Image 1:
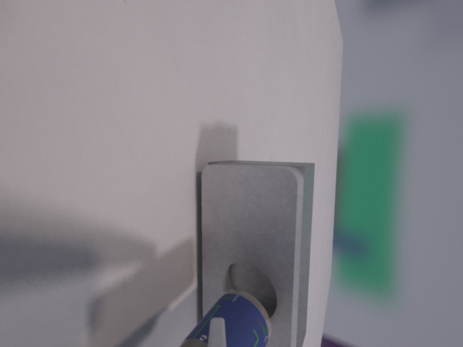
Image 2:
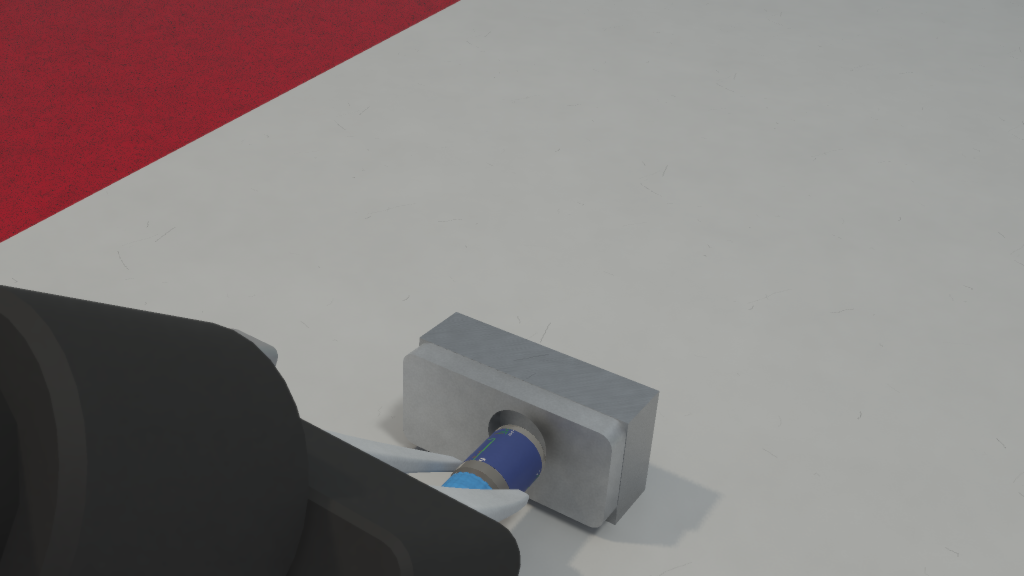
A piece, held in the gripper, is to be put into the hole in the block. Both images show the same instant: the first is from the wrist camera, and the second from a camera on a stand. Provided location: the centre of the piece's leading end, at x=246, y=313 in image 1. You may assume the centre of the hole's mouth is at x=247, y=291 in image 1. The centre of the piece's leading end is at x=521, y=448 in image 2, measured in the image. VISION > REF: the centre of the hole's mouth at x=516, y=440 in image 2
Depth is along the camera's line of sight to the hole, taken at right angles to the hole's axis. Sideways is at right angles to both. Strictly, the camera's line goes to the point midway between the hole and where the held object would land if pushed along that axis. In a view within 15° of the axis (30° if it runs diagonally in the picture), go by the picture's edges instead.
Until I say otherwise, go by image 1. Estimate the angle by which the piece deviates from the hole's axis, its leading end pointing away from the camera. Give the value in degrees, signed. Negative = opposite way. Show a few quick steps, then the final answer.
Leading end at x=246, y=313
10 mm back along its center line: x=233, y=332
If it were straight, that would be at x=233, y=331
The difference has a component of 0.7 px away from the camera
At about 1.99 px/mm, that's 0.7 / 1.99 = 0.4 mm
Its tail end leans asin(0.4 / 10) = 2° that way, so its leading end points toward the camera
Answer: -2
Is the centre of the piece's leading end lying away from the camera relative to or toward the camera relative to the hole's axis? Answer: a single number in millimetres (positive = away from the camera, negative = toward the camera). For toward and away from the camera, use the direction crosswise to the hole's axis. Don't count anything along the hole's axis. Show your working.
Image 1: leading end at x=246, y=313, hole at x=247, y=291
Image 2: leading end at x=521, y=448, hole at x=516, y=440
Let g be the gap along the axis, d the offset away from image 1's camera, and s the offset to the right in image 1
s ≈ 4.2 mm
In image 1 it looks 6.2 mm out along the axis: 0.68 g + 0.73 d - 0.02 s = 6.2
In image 2 it looks 3.4 mm across the axis (down is positive): 1.0 d - 0.08 s = 3.4
Solving: g = 5.2 mm, d = 3.7 mm
Answer: +3.7
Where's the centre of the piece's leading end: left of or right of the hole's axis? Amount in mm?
4.2 mm right
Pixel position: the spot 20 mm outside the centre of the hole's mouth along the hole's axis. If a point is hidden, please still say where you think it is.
x=222, y=325
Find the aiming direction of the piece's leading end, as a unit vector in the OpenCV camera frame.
[0.50, -0.13, 0.85]
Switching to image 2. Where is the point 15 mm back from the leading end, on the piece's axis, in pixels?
x=500, y=470
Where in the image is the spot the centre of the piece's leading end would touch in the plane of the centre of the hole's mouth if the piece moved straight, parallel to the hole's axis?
x=529, y=441
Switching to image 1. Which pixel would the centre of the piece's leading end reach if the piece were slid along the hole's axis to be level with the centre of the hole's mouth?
x=251, y=304
